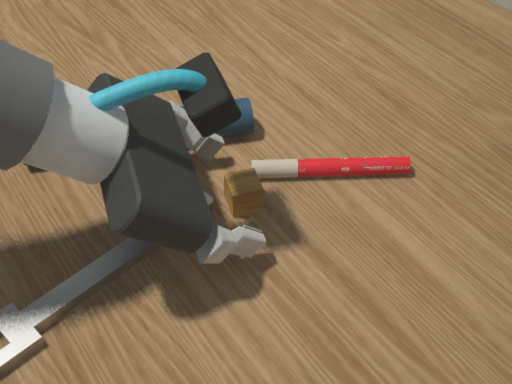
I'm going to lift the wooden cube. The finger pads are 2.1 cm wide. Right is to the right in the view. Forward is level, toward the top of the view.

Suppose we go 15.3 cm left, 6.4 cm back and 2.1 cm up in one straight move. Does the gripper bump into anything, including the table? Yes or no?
No
